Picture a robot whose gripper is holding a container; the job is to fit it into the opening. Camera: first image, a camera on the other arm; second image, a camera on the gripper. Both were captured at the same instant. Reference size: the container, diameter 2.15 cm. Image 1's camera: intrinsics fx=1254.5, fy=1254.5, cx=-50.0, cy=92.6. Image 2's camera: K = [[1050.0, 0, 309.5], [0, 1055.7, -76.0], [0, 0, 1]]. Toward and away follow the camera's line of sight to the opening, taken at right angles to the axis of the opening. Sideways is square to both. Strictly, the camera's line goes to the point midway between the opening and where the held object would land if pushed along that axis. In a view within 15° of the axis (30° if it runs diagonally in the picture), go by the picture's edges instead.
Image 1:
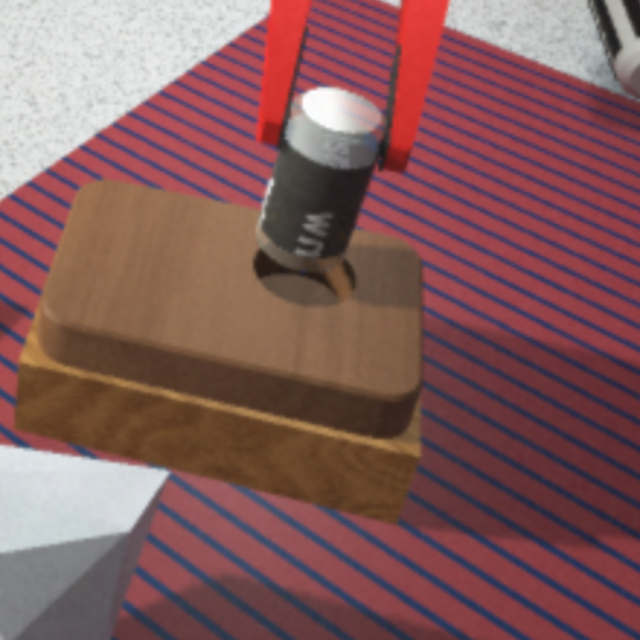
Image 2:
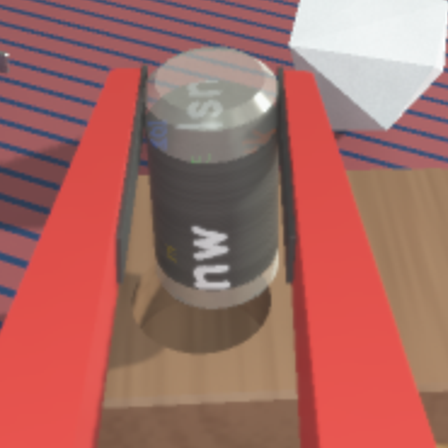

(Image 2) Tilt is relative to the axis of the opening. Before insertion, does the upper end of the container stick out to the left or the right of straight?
left
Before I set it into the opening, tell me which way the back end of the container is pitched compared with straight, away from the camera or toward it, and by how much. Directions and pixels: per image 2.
Toward the camera by 1.8°
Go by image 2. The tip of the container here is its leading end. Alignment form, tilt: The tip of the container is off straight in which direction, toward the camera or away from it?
The tip is off straight by 1.8° away from the camera.
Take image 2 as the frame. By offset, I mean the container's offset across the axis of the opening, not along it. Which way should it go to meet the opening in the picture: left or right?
Left
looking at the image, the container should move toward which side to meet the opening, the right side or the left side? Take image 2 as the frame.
the left side
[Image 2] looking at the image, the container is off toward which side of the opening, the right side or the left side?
the right side
